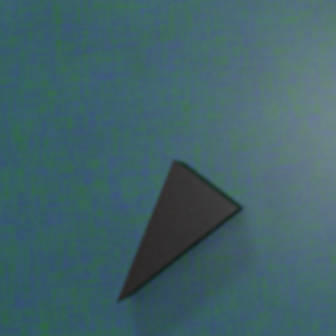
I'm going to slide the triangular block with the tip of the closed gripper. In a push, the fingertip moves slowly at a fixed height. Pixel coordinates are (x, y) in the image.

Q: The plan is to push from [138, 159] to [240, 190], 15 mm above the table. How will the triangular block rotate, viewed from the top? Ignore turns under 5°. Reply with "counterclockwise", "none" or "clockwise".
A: clockwise
